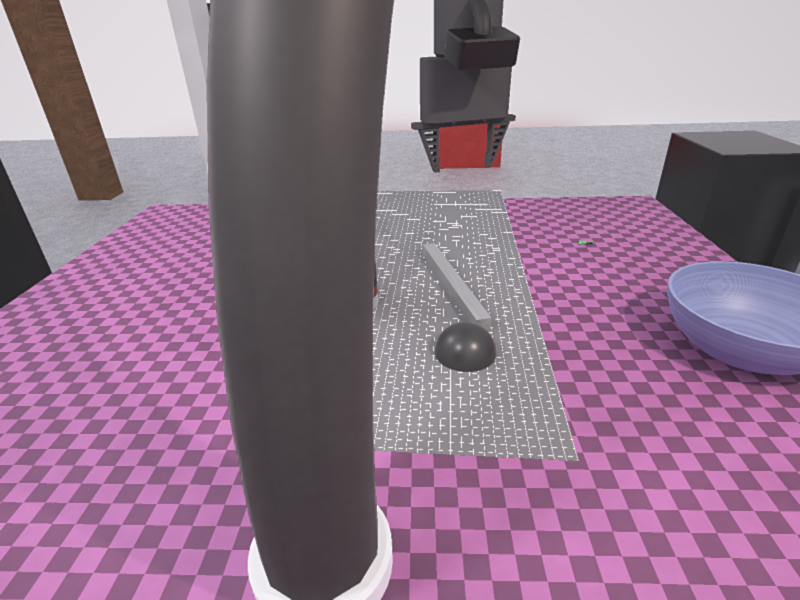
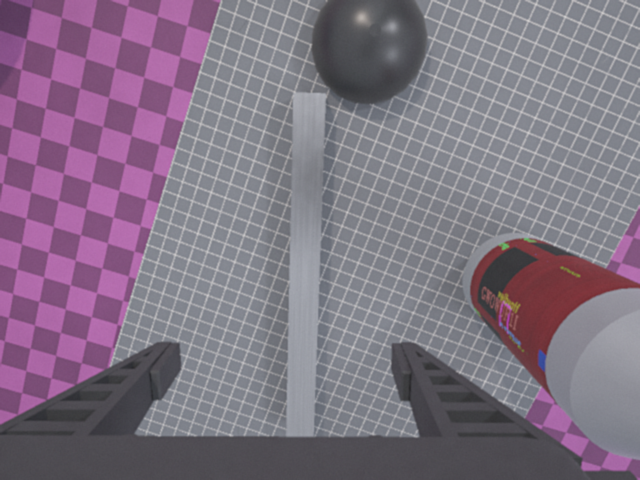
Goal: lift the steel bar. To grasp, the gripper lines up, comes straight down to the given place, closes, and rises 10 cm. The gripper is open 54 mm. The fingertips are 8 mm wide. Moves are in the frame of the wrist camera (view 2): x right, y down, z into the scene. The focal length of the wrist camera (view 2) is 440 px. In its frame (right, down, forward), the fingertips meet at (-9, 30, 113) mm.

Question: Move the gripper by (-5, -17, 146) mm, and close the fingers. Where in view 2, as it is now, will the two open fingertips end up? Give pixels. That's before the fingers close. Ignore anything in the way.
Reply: (251, 261) and (342, 261)

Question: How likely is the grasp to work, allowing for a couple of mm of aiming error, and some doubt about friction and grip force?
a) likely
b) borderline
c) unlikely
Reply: b
